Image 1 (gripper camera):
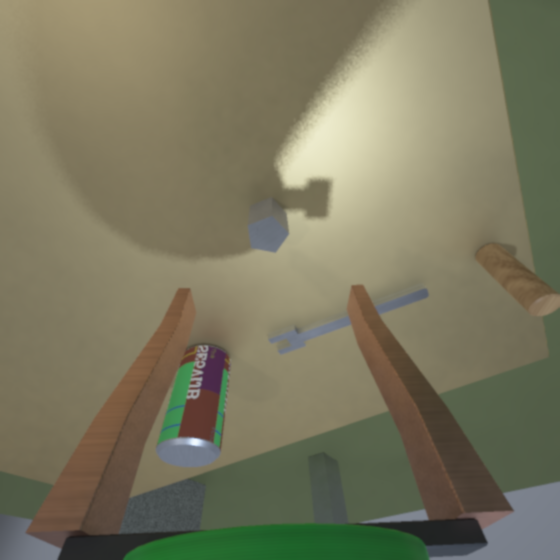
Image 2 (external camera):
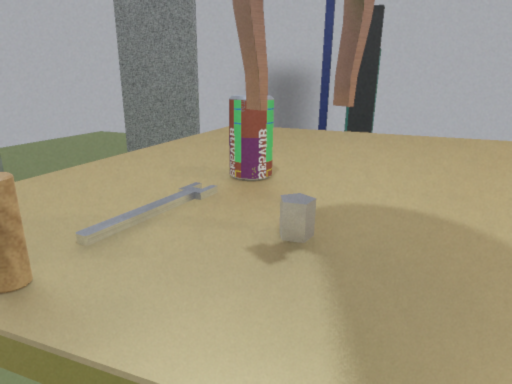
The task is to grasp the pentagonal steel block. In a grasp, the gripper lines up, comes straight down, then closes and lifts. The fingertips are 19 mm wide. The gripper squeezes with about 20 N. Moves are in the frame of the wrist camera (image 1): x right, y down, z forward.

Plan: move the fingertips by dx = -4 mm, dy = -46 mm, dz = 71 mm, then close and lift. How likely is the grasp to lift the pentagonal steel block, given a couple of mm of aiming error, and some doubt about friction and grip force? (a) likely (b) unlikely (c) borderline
c

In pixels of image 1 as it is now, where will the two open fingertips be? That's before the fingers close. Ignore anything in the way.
[214, 238] and [322, 236]

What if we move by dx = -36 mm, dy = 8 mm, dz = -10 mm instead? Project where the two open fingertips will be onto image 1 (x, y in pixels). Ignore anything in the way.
[120, 316] and [286, 312]

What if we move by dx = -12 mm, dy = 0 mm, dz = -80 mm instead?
[72, 320] and [372, 313]

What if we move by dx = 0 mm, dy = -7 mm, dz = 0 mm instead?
[193, 288] and [348, 285]

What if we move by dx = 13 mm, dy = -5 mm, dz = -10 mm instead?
[211, 292] and [377, 289]

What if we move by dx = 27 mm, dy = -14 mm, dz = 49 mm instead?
[250, 277] and [369, 275]

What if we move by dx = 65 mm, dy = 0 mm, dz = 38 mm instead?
[301, 297] and [427, 294]

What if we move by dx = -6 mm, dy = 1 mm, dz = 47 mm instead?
[204, 298] and [325, 295]

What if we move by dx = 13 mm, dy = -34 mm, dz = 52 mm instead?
[231, 251] and [349, 249]
